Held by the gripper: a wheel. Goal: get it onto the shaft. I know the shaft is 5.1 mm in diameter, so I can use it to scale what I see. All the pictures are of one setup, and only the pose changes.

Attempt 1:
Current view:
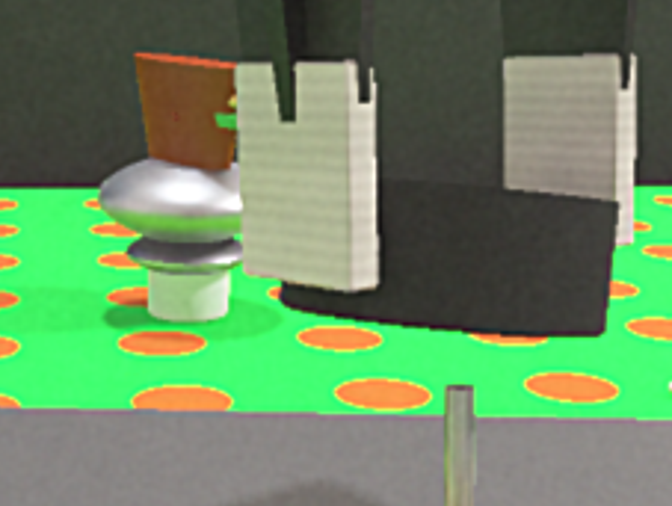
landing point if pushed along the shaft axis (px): (440, 384)

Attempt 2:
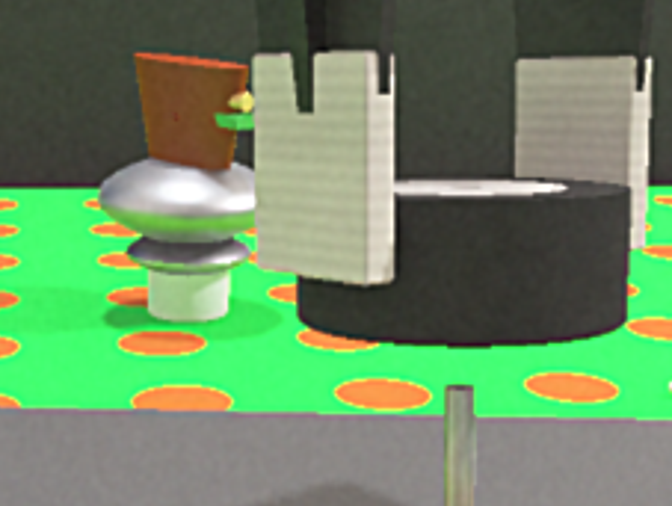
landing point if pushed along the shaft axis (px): (460, 386)

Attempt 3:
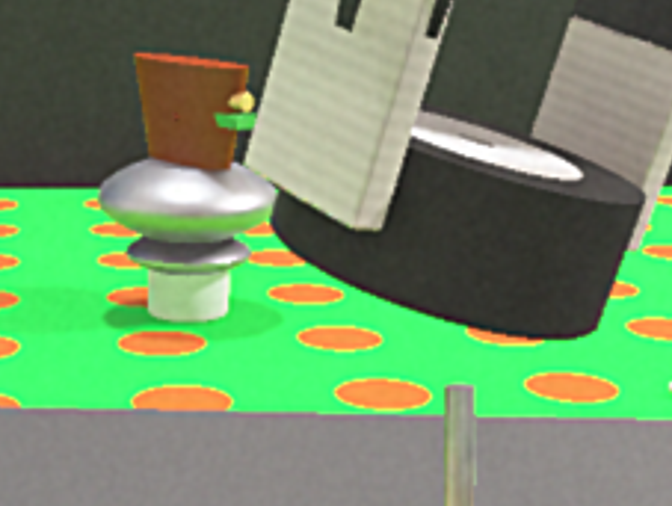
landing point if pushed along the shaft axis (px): (432, 398)
